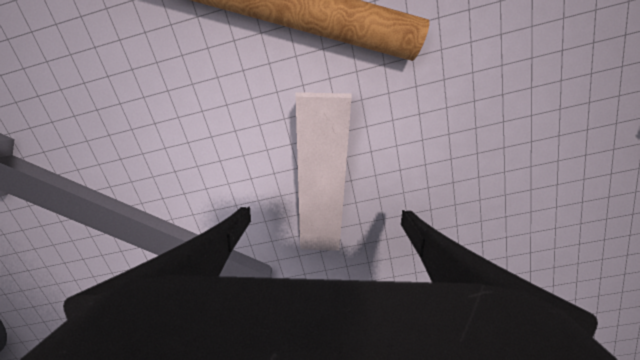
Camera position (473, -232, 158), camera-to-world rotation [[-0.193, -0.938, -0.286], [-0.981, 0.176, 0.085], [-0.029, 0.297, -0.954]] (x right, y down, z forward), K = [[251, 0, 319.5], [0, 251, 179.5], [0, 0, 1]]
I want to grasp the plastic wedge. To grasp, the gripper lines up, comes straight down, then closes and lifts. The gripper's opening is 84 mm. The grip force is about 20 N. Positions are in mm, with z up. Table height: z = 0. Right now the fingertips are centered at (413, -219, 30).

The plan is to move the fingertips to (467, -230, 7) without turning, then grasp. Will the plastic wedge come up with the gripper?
Yes.
